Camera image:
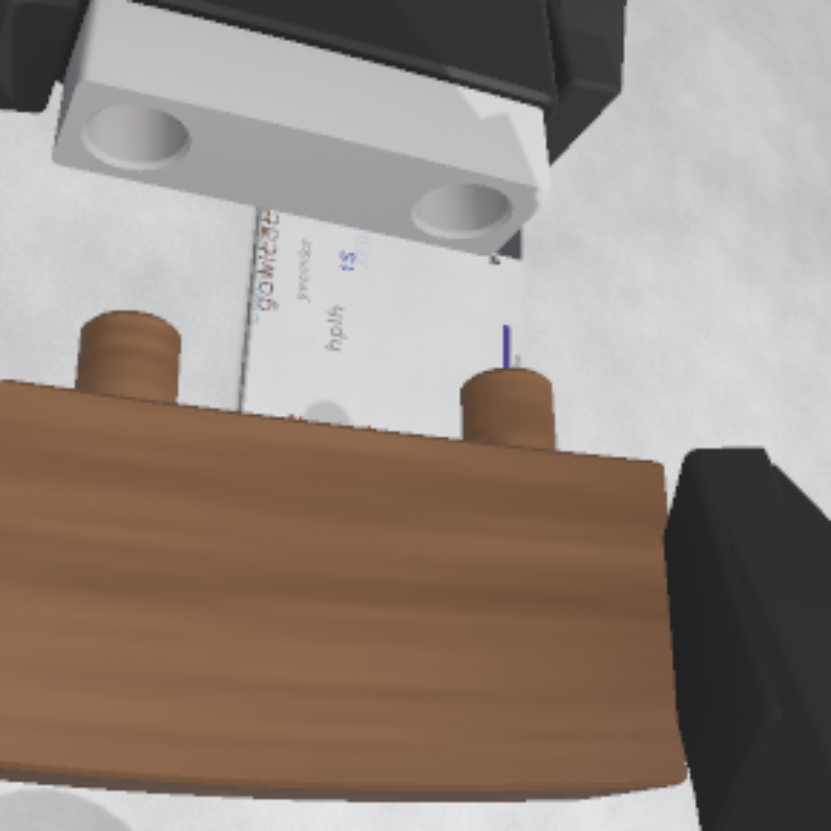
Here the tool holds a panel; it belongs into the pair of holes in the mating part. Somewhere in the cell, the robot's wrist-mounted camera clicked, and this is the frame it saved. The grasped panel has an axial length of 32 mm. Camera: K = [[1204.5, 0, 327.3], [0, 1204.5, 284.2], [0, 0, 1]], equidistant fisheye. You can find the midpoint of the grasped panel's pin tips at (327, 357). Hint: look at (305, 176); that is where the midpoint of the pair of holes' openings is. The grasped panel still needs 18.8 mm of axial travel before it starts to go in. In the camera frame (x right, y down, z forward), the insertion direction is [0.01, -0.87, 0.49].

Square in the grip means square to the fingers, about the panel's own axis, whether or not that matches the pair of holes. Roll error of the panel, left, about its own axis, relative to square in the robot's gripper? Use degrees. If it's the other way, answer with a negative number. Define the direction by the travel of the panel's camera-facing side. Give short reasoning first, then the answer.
Across its leading end, its midline runs from (83, 321) to (545, 387)
Square in the fingers, that would run from (85, 354) to (569, 358)
So it's rolled about 18° right
Answer: -18
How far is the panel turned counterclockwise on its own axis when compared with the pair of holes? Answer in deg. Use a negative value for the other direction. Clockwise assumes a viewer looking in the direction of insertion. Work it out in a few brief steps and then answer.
Across its leading end, its midline runs from (83, 321) to (545, 387)
Matched to the pair of holes, that would run from (85, 315) to (539, 392)
So it's rolled about 3° counterclockwise
Answer: 3
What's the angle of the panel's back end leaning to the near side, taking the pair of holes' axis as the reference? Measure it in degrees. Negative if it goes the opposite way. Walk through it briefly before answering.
If it were straight, the panel would be seen about 64° from end-on
It's seen about 66° from end-on
Its back end leans 66 - 64 = 2° to the far side, so its leading end points to the near side
Answer: -2
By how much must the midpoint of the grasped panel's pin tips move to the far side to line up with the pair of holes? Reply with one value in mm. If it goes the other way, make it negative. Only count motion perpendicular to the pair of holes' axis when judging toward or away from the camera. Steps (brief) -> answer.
Leading end at (327, 357), pair of holes at (305, 176)
Gap along the axis ≈ 18.8 mm
Pushed straight in, it lands at (329, 154)
Its miss has a component of 22.8 px to the near side
Scale that way ≈ 6.74 px/mm
Offset = 22.8 / 6.74 = 3.4 mm
Answer: 3.4
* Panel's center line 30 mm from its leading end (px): (323, 760)
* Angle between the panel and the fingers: 29°
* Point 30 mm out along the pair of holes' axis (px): (299, 512)
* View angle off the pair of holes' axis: 56°
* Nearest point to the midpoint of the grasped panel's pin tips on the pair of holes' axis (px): (301, 375)
